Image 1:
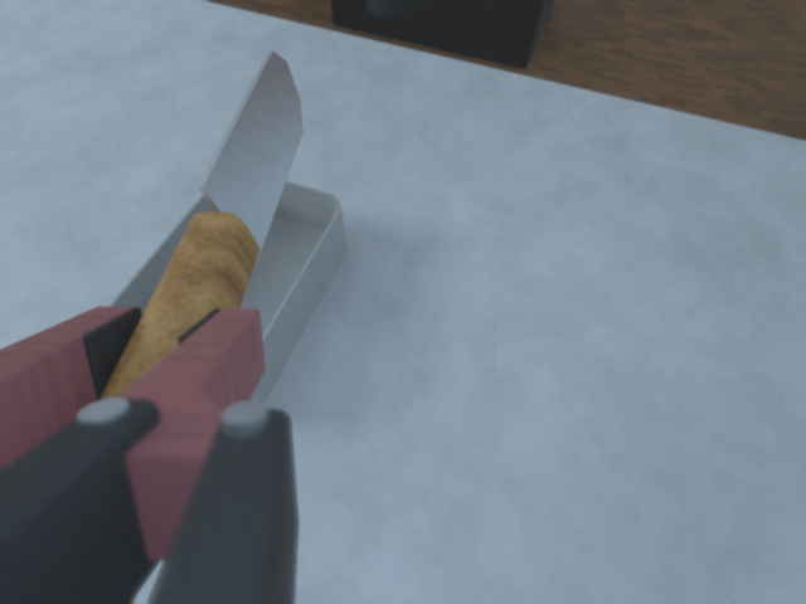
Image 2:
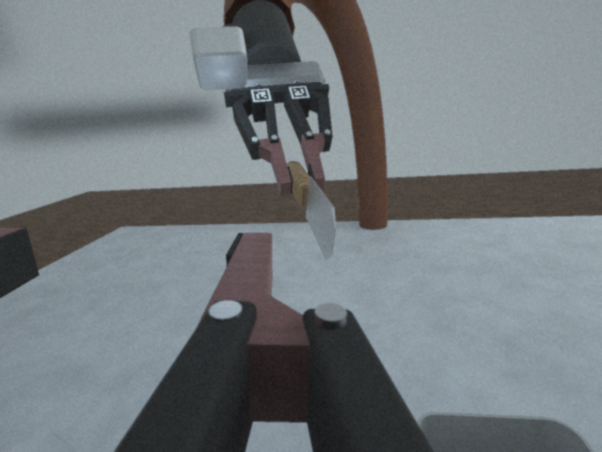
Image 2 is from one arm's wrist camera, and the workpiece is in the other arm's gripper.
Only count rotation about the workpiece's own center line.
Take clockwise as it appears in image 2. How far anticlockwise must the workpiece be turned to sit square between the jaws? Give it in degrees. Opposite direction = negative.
9
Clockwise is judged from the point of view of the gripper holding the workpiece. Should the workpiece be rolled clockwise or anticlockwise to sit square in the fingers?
Clockwise
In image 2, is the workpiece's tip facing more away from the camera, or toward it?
Toward
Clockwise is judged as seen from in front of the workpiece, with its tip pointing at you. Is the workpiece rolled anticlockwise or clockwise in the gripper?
Clockwise
